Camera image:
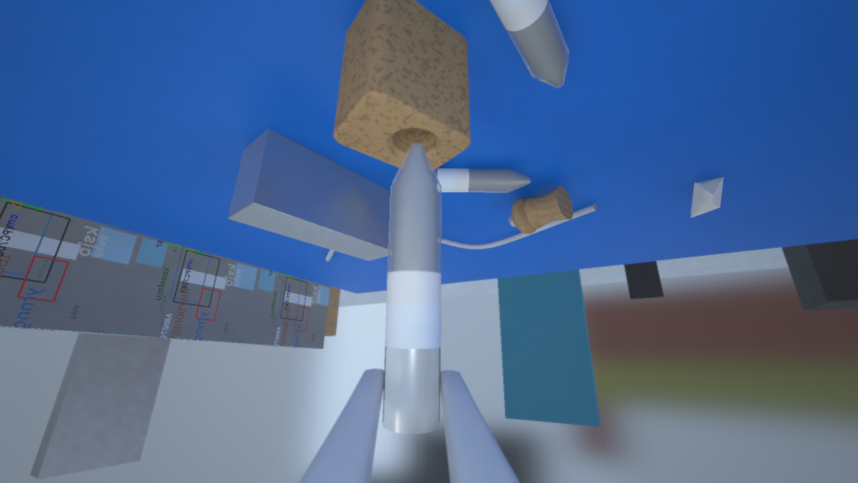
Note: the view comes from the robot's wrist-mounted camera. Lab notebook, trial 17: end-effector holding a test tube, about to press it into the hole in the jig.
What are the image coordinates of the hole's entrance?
(414, 145)
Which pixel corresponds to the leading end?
(417, 145)
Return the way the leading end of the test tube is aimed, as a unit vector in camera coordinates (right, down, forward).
[0.02, -0.98, 0.19]
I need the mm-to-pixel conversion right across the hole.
2.4
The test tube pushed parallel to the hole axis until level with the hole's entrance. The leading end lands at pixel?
(417, 119)
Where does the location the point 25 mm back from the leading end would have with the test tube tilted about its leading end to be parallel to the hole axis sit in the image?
(415, 209)
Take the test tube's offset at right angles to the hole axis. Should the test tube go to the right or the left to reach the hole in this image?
The left
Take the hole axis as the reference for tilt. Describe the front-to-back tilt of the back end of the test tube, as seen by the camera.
Leaning away from the camera
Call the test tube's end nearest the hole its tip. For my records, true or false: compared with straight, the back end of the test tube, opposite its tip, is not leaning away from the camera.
False
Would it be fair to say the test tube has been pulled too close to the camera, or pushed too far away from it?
pulled
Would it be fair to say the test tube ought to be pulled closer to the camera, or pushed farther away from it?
pushed
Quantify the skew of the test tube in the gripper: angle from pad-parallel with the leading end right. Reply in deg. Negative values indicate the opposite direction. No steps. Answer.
-0.4
